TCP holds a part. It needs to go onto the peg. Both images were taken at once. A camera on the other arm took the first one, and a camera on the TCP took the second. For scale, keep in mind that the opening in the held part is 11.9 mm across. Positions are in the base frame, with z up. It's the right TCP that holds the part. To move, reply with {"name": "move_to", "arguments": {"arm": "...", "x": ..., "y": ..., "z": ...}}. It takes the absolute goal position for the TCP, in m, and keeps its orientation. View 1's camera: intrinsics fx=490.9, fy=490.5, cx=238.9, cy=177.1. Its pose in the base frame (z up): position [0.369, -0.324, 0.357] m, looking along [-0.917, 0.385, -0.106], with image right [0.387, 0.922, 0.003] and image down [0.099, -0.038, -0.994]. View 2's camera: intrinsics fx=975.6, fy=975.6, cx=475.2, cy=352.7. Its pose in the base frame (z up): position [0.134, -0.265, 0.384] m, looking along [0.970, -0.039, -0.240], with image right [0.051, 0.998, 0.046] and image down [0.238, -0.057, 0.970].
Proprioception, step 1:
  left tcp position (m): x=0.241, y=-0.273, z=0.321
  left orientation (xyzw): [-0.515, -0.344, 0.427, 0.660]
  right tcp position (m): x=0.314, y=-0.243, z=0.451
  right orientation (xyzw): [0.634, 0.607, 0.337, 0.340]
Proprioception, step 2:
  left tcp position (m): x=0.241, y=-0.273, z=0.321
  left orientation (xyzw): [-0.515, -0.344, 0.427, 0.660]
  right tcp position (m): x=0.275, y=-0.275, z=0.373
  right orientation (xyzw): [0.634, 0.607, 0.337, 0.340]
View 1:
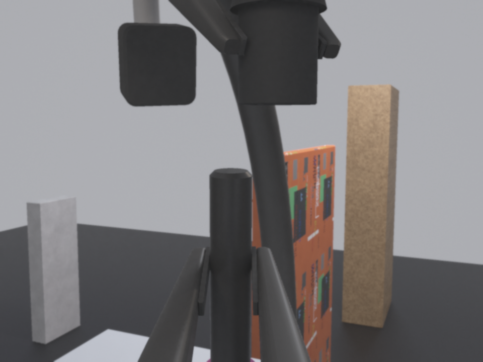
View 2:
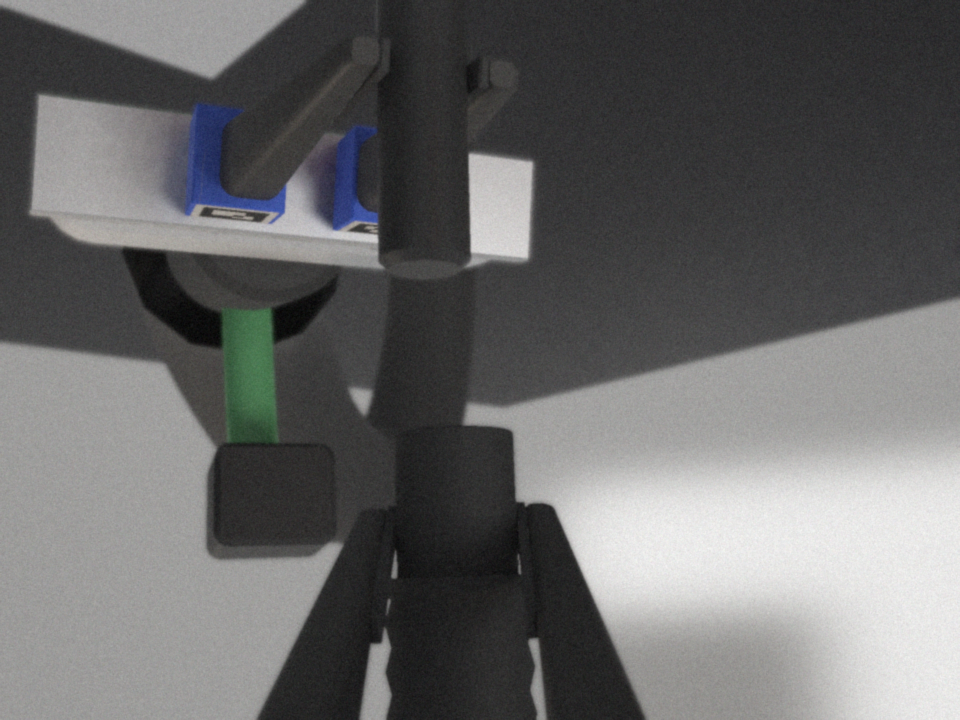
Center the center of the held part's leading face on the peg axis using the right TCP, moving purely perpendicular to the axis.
{"name": "move_to", "arguments": {"arm": "right", "x": 0.252, "y": -0.277, "z": 0.374}}
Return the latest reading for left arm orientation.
[-0.515, -0.344, 0.427, 0.660]
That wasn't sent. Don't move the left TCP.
{"name": "move_to", "arguments": {"arm": "left", "x": 0.241, "y": -0.273, "z": 0.321}}
